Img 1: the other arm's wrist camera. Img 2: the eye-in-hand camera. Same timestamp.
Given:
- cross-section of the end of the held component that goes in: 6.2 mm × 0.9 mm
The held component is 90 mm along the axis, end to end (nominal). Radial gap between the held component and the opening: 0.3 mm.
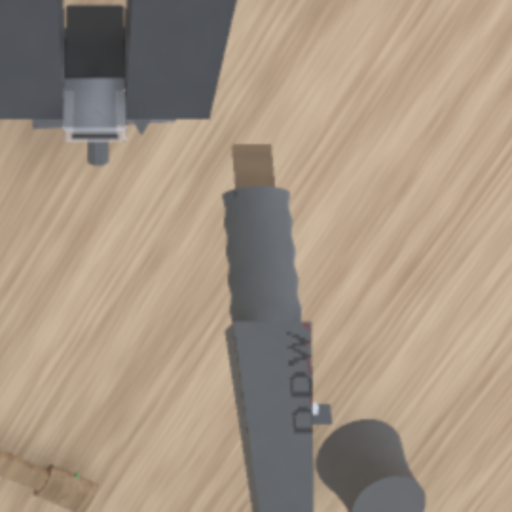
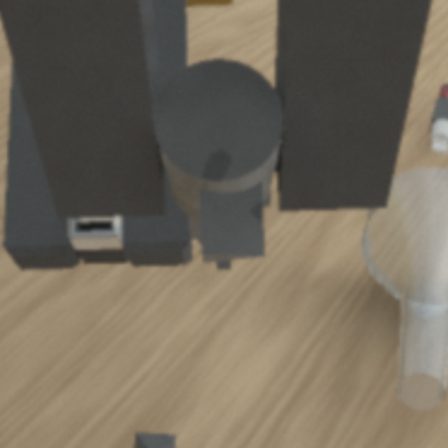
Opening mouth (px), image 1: (94, 136)
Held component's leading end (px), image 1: (251, 145)
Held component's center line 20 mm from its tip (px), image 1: (262, 270)
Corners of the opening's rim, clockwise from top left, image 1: (73, 134), (116, 134), (116, 138), (73, 138)
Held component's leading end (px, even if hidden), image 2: (222, 235)
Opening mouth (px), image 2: (93, 226)
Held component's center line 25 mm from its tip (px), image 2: (221, 214)
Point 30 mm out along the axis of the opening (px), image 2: (72, 182)
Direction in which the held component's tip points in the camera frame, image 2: [0.03, 0.24, 0.97]
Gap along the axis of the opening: 0.2 mm
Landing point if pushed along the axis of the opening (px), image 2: (222, 235)
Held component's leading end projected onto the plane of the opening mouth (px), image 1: (251, 143)

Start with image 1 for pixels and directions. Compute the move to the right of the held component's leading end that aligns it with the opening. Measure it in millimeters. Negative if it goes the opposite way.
-24.8

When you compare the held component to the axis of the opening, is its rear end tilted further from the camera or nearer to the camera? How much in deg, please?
5 degrees further

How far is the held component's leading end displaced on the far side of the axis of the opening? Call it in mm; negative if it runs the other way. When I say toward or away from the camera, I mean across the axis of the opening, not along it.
+5.3

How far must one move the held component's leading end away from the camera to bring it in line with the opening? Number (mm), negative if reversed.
-5.3
